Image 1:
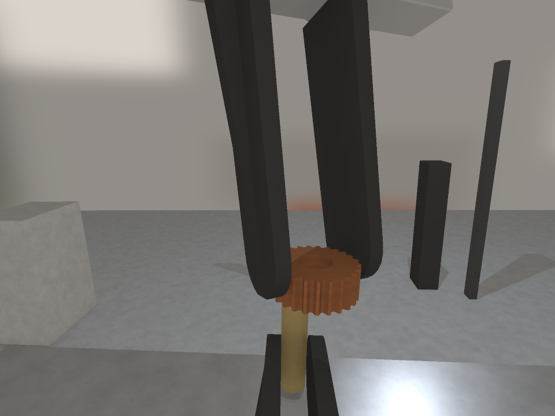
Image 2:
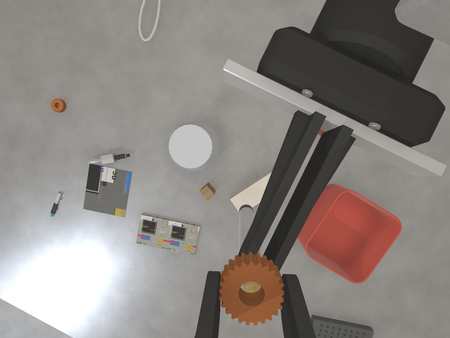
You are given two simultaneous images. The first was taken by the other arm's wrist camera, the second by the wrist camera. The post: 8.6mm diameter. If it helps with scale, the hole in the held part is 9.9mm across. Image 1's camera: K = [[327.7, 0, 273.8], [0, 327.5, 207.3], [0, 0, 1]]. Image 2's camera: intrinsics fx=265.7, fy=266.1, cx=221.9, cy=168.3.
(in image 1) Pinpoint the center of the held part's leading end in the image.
(314,291)
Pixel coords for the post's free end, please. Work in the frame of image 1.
(295,295)
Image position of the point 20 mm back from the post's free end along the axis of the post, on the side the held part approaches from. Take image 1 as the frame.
(297,235)
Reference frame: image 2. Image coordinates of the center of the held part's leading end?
(250,281)
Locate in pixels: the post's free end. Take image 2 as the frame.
(253,293)
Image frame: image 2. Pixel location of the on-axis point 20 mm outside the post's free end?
(255,324)
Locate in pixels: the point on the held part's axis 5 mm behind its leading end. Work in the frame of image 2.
(251,287)
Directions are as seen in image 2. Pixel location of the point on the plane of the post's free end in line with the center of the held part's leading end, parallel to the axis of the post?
(250,275)
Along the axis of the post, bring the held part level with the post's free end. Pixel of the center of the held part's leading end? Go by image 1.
(313,307)
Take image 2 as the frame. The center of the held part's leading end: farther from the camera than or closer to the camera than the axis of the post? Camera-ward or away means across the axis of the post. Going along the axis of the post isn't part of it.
closer
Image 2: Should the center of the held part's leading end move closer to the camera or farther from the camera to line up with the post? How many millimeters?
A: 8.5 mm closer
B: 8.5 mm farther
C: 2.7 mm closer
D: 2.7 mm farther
B
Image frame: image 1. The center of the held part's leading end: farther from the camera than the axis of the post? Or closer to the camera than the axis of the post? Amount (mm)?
closer, 6.5 mm
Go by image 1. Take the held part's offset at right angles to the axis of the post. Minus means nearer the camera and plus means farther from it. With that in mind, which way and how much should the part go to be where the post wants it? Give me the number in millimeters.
+6.5 mm
